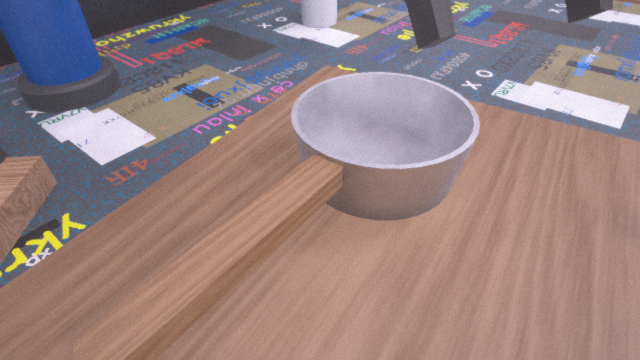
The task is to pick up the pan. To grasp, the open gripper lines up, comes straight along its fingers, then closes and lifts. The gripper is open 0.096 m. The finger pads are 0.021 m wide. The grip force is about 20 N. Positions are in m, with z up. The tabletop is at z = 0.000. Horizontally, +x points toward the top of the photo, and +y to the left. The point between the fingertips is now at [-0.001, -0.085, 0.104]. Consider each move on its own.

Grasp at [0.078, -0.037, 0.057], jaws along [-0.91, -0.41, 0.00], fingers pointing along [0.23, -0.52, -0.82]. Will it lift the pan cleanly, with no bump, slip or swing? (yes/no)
no

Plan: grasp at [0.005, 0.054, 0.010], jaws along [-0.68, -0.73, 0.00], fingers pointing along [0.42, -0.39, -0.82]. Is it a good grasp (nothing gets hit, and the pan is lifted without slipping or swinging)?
No.
